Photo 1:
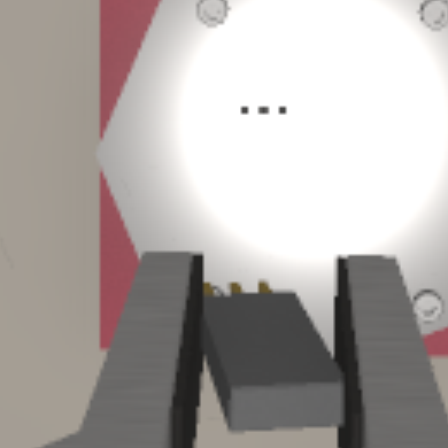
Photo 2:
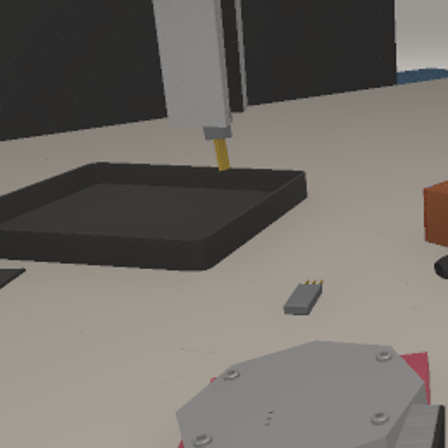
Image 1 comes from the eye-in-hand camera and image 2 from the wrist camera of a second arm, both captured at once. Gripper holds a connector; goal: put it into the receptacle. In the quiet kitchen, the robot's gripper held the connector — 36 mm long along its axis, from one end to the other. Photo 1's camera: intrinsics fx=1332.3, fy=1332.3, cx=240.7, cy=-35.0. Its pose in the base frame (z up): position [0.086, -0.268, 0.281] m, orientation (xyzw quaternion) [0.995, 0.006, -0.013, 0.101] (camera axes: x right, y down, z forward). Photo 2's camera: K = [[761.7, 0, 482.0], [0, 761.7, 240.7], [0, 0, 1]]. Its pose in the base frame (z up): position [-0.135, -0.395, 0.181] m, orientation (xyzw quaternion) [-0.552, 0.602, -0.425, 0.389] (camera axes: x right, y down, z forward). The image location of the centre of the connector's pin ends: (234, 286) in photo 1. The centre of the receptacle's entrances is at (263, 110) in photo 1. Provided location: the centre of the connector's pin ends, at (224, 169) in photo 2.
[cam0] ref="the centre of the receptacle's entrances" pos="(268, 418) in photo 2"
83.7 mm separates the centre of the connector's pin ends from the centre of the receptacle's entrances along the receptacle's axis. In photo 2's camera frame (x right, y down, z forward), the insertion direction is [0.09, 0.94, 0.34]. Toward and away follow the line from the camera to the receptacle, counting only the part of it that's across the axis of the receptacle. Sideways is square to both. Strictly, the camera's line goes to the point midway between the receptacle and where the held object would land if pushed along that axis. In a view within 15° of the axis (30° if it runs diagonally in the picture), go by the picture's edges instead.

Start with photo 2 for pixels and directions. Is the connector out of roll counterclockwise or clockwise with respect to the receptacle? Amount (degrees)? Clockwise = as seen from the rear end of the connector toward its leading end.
0°
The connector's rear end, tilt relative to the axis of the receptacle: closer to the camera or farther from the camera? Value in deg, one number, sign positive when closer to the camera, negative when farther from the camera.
-10
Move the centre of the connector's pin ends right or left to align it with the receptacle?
left
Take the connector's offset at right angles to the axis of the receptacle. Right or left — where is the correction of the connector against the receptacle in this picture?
Left
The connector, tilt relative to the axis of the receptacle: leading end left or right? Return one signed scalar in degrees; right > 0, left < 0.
-2
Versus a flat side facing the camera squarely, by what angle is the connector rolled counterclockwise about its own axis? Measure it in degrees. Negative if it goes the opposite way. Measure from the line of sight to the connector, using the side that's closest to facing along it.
-15
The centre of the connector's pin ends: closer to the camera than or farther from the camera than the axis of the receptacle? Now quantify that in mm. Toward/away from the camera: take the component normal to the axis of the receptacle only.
closer, 4 mm
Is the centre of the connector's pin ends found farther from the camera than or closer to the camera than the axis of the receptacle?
closer
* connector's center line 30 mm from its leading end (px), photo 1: (278, 384)
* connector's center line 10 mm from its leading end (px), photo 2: (218, 134)
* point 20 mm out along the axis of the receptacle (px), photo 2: (257, 363)
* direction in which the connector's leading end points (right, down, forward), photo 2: [0.12, 0.98, 0.17]
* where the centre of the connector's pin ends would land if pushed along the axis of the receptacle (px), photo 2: (278, 421)
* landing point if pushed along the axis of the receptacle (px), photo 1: (248, 128)
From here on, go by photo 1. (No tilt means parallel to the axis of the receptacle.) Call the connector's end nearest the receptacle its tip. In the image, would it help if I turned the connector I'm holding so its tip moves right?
Yes
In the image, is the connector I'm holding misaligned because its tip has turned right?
No
